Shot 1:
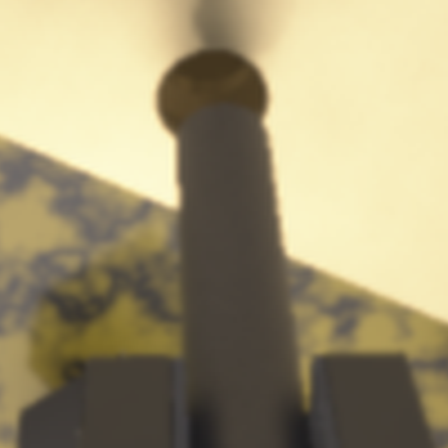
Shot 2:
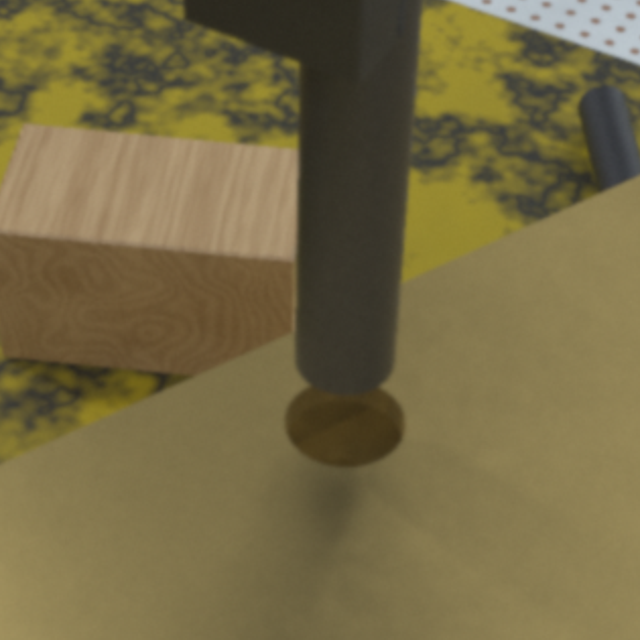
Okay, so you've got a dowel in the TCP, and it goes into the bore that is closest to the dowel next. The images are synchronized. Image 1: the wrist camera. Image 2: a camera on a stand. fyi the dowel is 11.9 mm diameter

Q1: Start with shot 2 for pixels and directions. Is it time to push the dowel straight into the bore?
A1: Yes. It's lined up and straight, so slide it straight in.
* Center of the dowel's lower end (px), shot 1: [222, 146]
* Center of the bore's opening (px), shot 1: [212, 100]
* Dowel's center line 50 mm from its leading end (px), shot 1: [245, 406]
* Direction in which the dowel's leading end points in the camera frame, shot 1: [0.00, -0.57, 0.82]
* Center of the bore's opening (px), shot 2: [345, 422]
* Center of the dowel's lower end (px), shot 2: [344, 358]
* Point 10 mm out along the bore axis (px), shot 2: [347, 364]
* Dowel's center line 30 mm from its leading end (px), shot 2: [354, 155]
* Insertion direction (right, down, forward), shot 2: [-0.04, 0.66, 0.75]
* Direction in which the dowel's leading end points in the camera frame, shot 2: [-0.04, 0.66, 0.75]
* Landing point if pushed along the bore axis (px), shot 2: [341, 426]
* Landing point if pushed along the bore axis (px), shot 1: [218, 100]
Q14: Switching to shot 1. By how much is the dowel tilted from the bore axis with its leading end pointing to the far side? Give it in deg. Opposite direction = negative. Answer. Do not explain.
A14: 0
